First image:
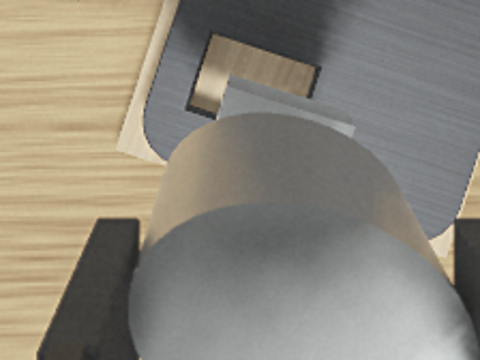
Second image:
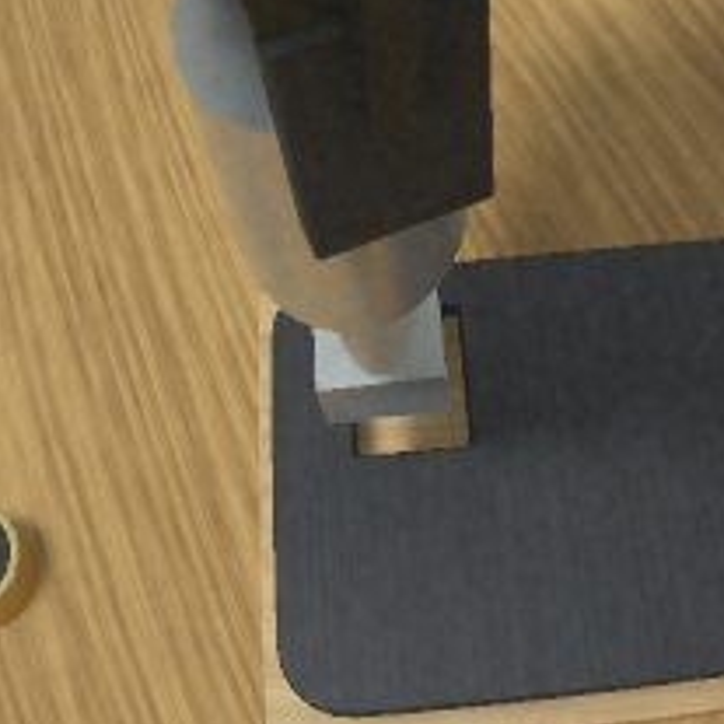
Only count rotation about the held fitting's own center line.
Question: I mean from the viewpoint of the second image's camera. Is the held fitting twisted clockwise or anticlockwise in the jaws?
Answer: clockwise

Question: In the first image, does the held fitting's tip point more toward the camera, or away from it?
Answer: away
